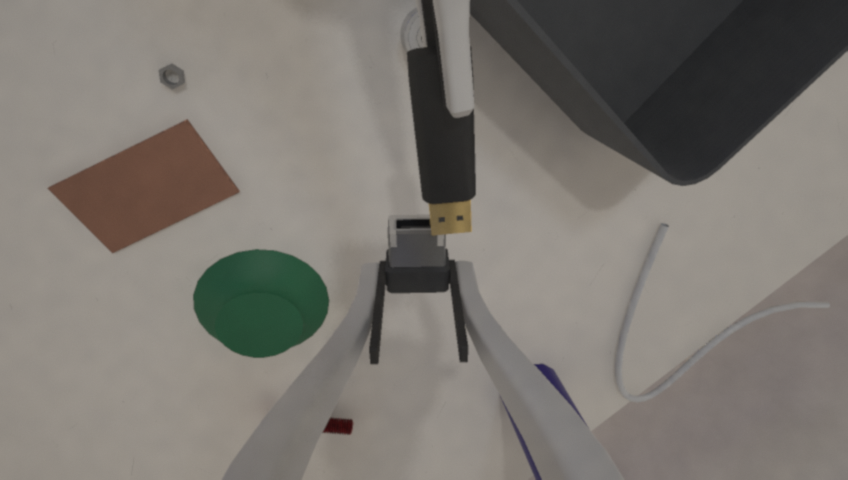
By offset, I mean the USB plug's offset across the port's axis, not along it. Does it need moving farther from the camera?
Yes.
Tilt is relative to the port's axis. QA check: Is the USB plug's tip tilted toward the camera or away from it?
The tip is tilted 2° away from the camera.
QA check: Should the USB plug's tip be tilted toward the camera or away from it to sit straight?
The tip should be tilted 2° toward the camera.
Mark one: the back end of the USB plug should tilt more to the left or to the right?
right
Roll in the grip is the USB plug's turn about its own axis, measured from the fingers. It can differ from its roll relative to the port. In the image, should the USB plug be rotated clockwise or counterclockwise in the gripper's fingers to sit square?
counterclockwise
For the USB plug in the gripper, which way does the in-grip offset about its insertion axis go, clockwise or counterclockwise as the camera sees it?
clockwise
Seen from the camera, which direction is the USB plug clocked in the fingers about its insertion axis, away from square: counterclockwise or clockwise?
clockwise
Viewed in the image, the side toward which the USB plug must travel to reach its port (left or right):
Left
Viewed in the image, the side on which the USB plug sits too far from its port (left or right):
Right
